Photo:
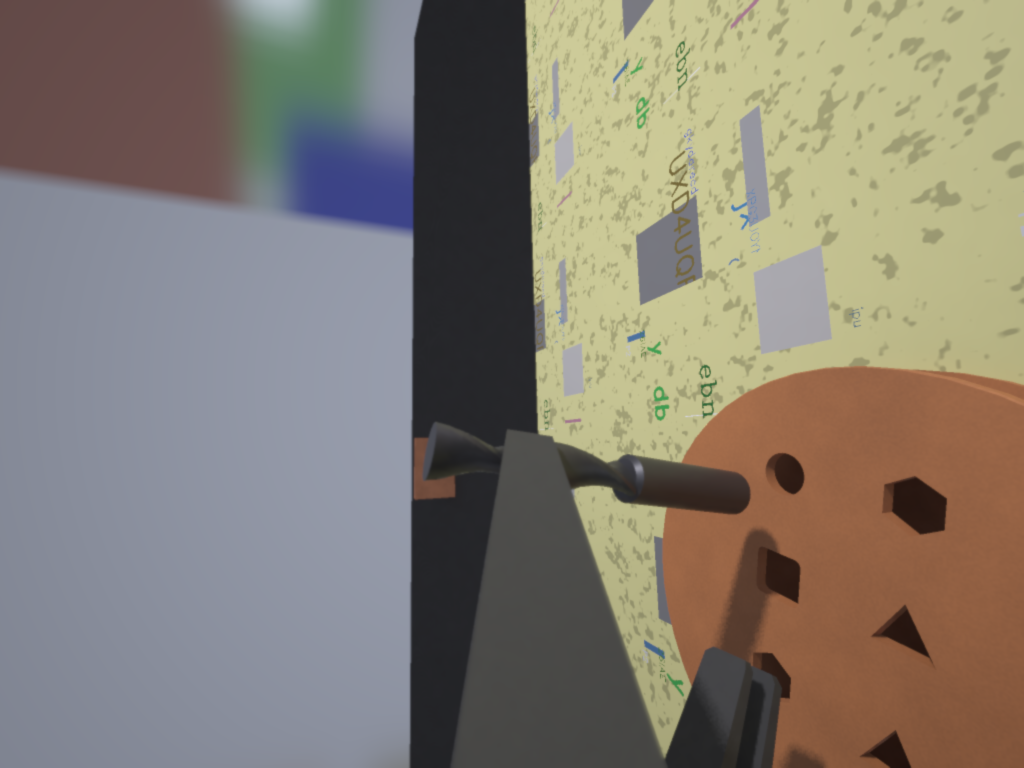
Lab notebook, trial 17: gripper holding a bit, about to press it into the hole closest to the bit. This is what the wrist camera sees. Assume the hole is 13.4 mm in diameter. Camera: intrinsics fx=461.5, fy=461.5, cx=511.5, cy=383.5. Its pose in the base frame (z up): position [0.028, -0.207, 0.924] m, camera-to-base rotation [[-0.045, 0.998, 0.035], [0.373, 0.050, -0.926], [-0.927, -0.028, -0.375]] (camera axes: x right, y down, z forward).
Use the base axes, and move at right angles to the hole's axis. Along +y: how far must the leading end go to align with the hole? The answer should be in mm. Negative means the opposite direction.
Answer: +1.5

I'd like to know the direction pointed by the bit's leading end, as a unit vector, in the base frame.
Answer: [0.17, -0.06, -0.98]

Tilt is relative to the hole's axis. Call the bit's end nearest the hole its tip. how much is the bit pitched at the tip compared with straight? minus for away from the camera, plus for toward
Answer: -6°

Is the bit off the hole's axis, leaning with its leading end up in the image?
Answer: No

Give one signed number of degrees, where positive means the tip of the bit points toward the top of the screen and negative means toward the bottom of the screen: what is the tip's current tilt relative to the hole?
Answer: -8

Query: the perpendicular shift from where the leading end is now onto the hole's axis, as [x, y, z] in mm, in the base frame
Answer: [-5.4, 1.5, 0.0]

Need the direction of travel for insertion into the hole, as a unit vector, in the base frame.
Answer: [0.00, 0.00, -1.00]

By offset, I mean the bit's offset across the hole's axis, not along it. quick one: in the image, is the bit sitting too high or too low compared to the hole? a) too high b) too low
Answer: b

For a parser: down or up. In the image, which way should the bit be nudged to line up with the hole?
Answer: up

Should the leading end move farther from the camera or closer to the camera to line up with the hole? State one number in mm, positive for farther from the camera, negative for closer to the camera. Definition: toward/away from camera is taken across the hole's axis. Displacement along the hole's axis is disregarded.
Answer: -3.1

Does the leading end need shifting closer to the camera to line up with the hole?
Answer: Yes

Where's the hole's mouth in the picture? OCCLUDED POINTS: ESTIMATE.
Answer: (784, 474)

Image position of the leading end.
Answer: (734, 493)

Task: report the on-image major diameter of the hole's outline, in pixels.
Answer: 45 px

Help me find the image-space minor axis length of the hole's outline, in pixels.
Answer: 37 px

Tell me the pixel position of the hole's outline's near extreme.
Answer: (803, 472)

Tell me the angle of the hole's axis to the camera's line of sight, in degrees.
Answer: 38 degrees

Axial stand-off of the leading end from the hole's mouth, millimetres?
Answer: 19.2 mm

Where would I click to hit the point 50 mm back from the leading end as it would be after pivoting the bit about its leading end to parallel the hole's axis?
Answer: (593, 504)

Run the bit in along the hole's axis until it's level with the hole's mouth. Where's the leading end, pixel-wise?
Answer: (778, 489)

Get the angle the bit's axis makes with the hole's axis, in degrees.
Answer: 10 degrees
